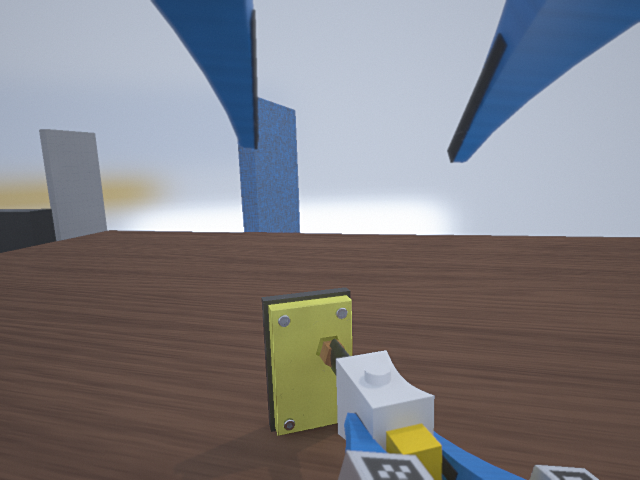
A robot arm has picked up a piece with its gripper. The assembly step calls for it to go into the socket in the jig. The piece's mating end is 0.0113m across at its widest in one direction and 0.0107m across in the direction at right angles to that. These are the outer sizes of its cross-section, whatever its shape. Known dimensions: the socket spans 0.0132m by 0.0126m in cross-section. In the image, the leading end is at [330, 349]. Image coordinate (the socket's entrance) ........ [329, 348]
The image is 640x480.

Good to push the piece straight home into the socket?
Yes. It's lined up and straight, so guide it straight in.

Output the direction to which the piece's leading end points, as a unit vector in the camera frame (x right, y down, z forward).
[-0.28, -0.16, 0.95]

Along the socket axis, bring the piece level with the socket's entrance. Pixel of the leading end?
[329, 347]
